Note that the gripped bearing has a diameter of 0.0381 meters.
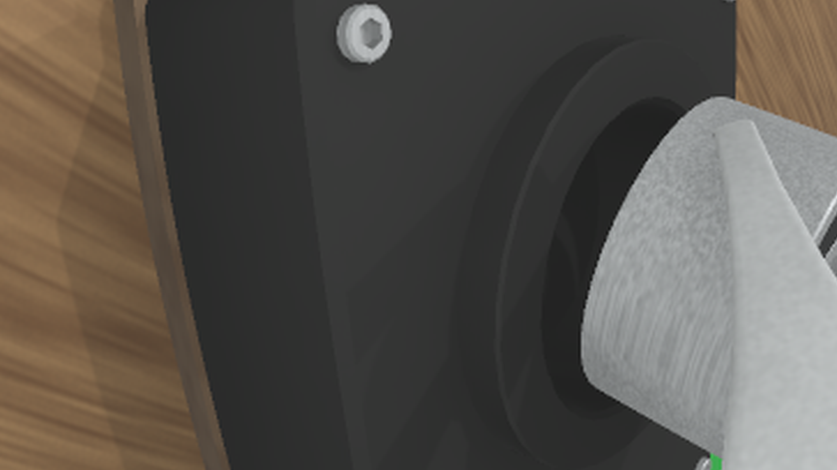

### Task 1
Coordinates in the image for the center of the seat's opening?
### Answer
(640, 262)

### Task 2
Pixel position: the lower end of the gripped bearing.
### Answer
(675, 248)

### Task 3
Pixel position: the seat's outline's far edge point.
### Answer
(700, 274)

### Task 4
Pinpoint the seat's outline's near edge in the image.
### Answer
(555, 244)

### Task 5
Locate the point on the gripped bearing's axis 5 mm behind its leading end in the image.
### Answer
(710, 265)

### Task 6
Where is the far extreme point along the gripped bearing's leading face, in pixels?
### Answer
(720, 258)

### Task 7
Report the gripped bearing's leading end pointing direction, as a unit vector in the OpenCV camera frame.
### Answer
[-0.74, -0.36, 0.56]

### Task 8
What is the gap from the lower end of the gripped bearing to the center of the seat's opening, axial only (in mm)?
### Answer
4.1

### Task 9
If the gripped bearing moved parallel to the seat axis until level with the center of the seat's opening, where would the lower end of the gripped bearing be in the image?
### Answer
(645, 241)

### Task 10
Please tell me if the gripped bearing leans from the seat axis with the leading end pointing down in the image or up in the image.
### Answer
Up

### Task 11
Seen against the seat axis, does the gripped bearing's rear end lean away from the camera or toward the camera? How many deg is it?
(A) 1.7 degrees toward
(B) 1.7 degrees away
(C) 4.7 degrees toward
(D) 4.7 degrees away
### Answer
D

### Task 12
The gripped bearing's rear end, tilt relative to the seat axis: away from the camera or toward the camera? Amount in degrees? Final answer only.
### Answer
4.7 degrees away
